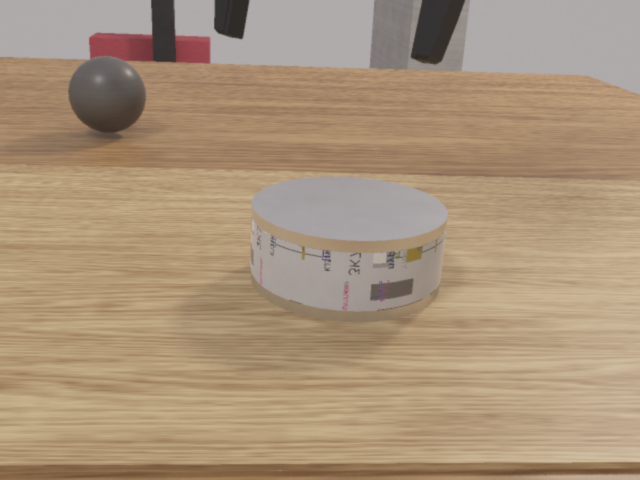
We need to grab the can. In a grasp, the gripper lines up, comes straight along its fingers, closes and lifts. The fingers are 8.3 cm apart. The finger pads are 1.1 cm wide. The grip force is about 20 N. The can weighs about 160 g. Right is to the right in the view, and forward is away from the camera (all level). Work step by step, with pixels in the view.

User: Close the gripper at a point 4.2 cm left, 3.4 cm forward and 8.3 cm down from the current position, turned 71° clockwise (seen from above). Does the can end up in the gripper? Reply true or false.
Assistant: Open fingertips: (183, 248) and (251, 191)
Their height above the table: 1.9 cm
Way in: clear.
Between the pads: nothing. They close 1.0 cm to the side of it.
Answer: false
